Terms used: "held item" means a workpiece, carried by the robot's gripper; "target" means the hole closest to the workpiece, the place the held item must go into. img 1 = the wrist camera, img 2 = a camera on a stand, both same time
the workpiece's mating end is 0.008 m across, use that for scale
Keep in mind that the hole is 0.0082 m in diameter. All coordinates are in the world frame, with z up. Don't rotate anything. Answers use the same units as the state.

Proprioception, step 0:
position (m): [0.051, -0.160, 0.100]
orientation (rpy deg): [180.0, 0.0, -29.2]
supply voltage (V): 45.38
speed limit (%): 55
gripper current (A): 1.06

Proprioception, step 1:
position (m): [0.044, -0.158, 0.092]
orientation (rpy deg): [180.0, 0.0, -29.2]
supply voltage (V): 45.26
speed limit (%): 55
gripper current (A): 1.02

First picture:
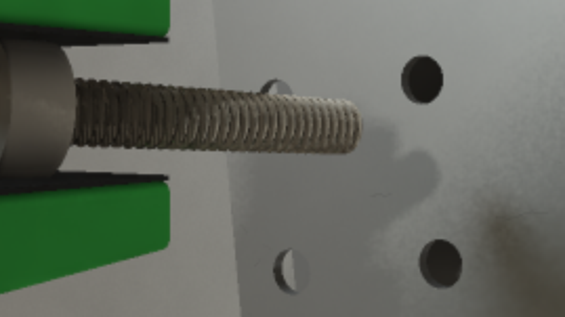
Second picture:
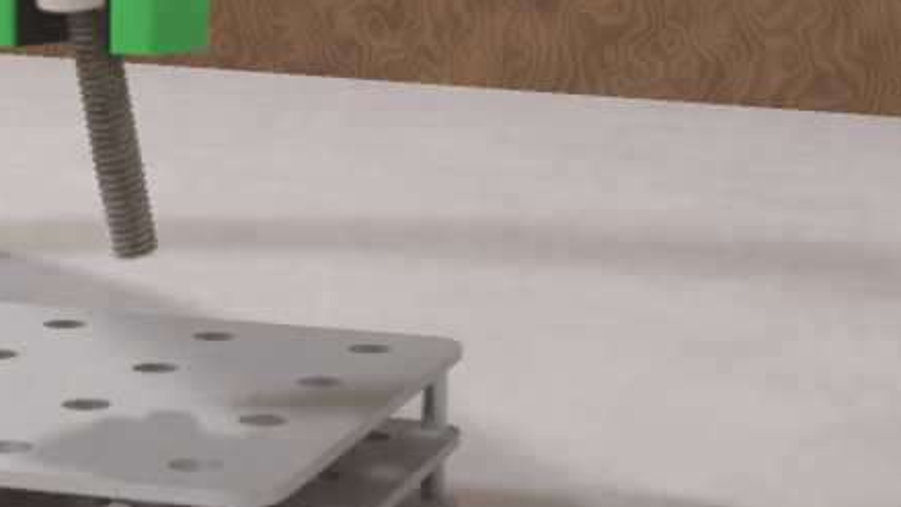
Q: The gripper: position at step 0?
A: [0.051, -0.160, 0.100]

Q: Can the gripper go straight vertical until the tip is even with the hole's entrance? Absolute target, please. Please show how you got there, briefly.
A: Now at [0.044, -0.158, 0.092]
Move by [0.000, 0.000, -0.026]
x: 0.044 + 0.000 = 0.044
y: -0.158 + 0.000 = -0.158
z: 0.092 - 0.026 = 0.066
Answer: [0.044, -0.158, 0.066]
